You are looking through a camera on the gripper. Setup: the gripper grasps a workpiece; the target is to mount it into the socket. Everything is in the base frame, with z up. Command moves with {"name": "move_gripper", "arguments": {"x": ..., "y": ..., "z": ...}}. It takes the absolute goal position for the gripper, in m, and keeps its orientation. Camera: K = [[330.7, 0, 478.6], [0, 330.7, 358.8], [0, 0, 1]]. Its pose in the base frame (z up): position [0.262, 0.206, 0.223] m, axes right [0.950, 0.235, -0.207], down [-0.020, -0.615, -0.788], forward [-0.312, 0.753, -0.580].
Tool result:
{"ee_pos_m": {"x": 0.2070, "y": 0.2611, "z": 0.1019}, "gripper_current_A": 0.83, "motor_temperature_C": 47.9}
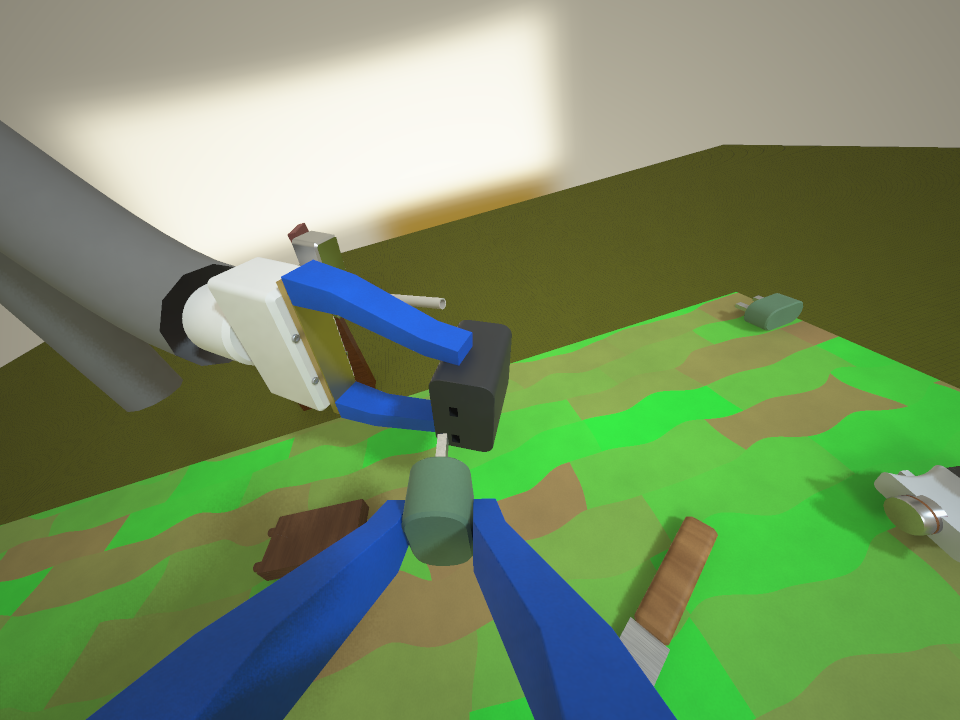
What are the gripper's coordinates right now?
{"x": 0.2070, "y": 0.2611, "z": 0.1019}
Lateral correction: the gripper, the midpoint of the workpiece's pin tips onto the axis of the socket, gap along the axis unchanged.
{"name": "move_gripper", "arguments": {"x": 0.2029, "y": 0.2613, "z": 0.0955}}
